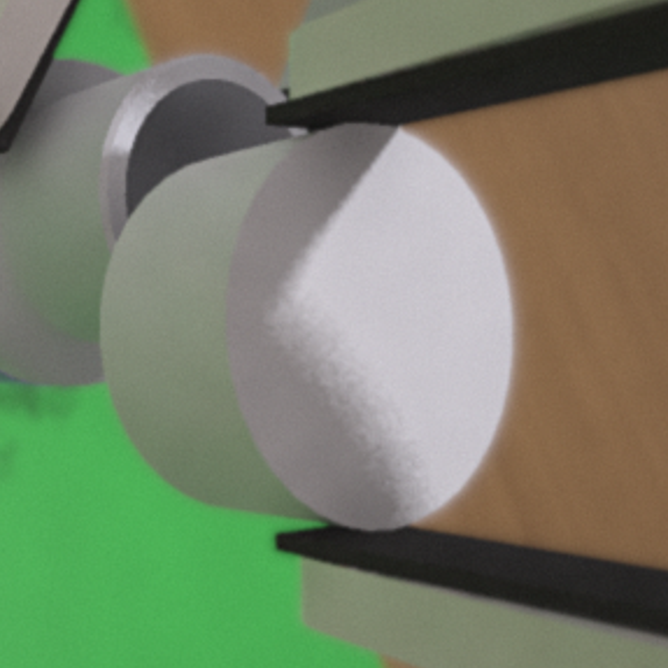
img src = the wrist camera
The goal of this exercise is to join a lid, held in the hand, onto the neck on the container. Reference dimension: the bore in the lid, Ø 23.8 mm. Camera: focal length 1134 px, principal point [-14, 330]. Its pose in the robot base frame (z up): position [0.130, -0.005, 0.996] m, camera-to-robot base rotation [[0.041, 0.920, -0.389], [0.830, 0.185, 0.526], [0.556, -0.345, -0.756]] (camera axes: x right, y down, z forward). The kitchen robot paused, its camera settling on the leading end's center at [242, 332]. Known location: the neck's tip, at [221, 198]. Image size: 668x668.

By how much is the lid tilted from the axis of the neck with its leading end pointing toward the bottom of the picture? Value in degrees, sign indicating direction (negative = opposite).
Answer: 2

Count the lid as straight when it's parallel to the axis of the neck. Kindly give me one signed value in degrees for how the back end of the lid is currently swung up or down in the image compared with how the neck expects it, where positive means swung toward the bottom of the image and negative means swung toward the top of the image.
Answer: -2°

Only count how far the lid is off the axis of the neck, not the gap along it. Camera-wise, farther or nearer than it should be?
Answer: Nearer

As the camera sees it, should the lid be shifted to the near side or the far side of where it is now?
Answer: the far side

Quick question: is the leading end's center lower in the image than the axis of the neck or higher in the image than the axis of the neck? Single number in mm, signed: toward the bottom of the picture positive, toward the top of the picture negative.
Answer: 10.5

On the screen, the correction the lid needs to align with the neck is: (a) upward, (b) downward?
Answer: (a) upward

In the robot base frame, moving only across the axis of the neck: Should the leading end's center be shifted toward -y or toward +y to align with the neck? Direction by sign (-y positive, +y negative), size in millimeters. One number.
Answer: 1.4

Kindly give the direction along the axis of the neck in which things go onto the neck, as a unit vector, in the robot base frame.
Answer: [-0.35, 0.06, -0.94]

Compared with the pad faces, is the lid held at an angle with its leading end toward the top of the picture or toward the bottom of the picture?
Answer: down

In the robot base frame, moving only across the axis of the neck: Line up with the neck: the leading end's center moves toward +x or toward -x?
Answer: -x

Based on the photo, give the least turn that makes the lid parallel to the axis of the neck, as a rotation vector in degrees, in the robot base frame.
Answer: [0, 1, 0]
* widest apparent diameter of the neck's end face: 280 px
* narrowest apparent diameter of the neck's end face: 213 px
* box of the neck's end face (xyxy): [108, 58, 323, 336]
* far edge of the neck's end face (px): [322, 192]
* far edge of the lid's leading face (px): [365, 316]
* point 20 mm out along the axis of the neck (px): [435, 161]
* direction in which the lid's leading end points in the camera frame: [-0.49, 0.04, 0.87]
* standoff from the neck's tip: 2.8 mm
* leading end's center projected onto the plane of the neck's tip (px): [217, 333]
